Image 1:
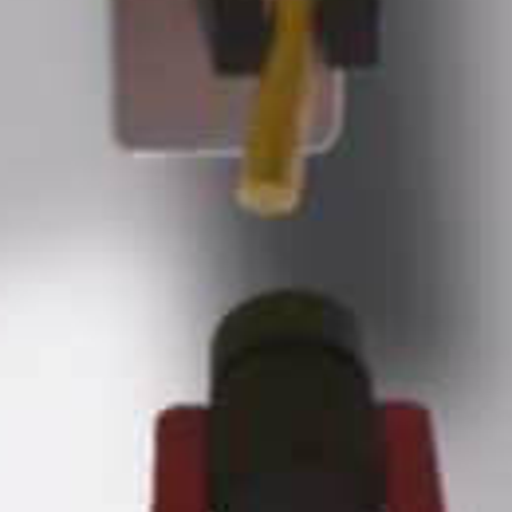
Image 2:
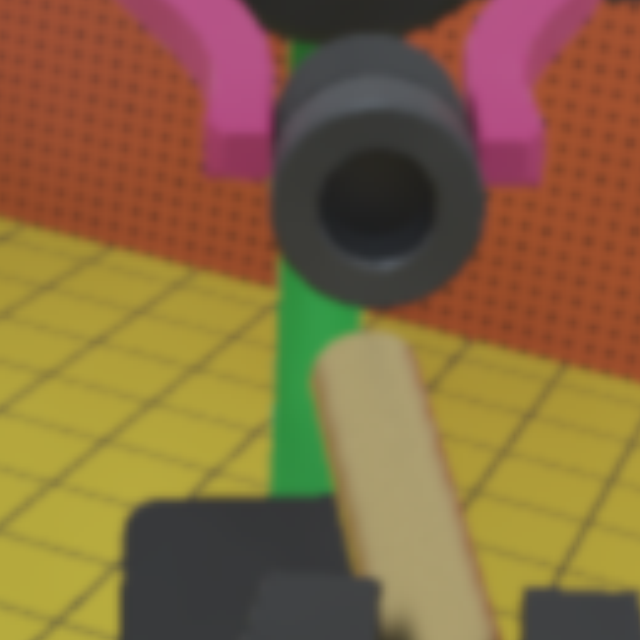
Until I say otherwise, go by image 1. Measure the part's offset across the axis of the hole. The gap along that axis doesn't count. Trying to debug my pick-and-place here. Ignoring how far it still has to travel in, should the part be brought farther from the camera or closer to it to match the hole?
Farther
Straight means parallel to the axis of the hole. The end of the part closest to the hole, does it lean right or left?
It leans left.
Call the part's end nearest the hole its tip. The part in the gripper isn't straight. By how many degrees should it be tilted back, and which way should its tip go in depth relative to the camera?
13°, tip toward the camera
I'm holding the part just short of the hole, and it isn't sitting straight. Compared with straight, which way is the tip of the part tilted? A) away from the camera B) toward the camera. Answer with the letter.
A
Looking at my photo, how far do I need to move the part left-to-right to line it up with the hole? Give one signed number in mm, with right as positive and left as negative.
+1 mm
